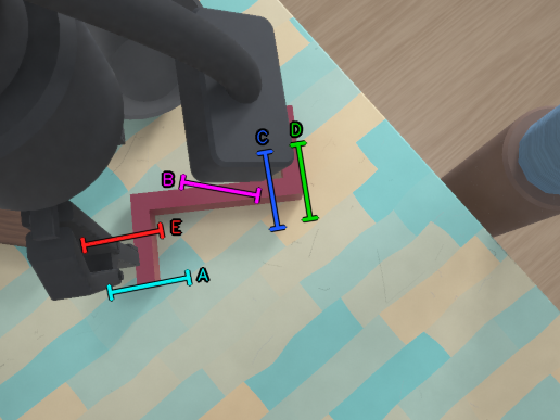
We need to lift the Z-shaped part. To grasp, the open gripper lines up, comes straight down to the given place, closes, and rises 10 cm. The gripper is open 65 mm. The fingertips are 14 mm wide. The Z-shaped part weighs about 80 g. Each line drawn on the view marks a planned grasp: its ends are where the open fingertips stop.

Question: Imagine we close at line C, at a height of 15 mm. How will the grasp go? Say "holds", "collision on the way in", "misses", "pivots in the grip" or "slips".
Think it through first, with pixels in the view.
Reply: Open fingertips: (264, 152) and (277, 228)
Way in: clear.
The fingers overlap it by 9 mm from their tips.
Width at the pads: 14 mm
Once gripped, the pads press on it head-on.
Weight: about 80 g
Center of mass: (217, 197), 45 mm horizontally from the middle of where it's gripped
The pads can hold that.
Answer: holds
